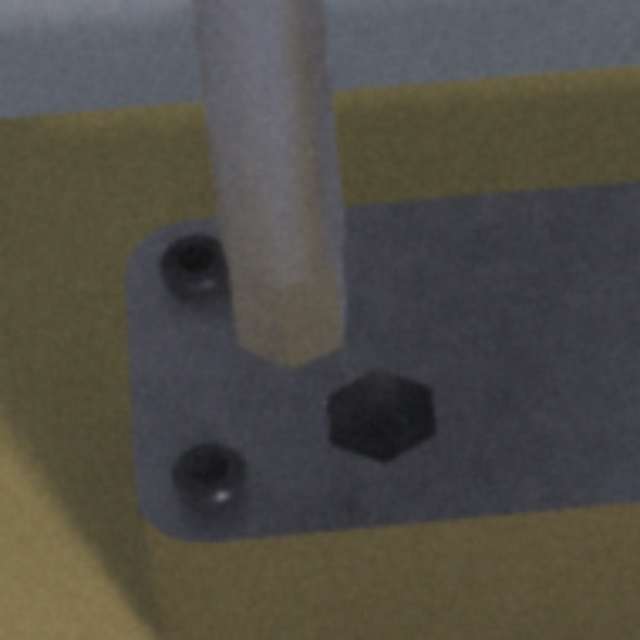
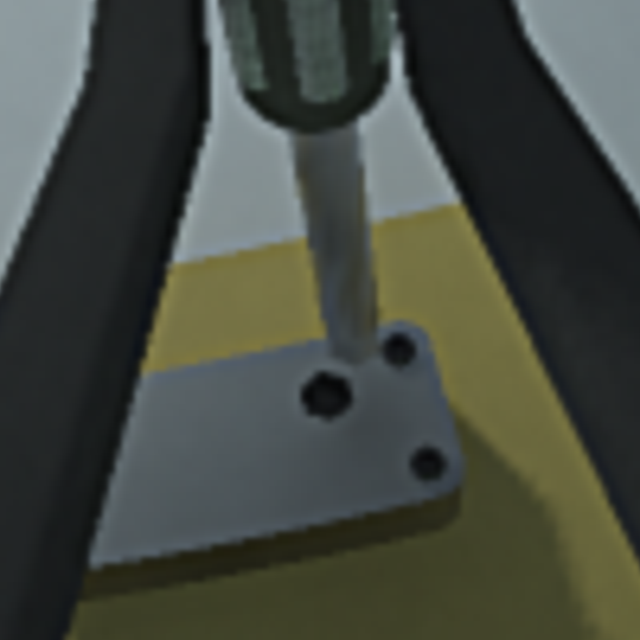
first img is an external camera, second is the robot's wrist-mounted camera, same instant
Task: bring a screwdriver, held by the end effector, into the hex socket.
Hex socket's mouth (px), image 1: (381, 415)
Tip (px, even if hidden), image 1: (293, 327)
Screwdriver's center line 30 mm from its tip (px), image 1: (262, 42)
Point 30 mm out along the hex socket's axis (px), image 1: (353, 144)
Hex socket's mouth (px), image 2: (326, 395)
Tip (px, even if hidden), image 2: (354, 344)
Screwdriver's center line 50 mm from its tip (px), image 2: (329, 171)
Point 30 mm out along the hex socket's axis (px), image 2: (313, 315)
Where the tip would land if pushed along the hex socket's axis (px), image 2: (358, 377)
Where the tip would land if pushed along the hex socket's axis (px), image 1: (307, 442)
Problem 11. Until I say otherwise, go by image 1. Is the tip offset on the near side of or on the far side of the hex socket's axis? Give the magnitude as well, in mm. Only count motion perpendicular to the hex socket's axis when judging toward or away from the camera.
Near side, 1.7 mm
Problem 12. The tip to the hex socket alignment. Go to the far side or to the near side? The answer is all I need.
Far side
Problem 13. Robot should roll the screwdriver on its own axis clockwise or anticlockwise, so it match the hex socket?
anticlockwise
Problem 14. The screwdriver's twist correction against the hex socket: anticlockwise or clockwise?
The twist correction is anticlockwise.
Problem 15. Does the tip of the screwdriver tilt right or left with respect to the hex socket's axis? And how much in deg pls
Left, 1 deg
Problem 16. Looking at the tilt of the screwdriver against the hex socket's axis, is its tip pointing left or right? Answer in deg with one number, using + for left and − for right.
1
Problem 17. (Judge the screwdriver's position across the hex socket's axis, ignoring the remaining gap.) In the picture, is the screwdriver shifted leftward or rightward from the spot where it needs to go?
It's shifted leftward.
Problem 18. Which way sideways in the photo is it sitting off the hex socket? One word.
left
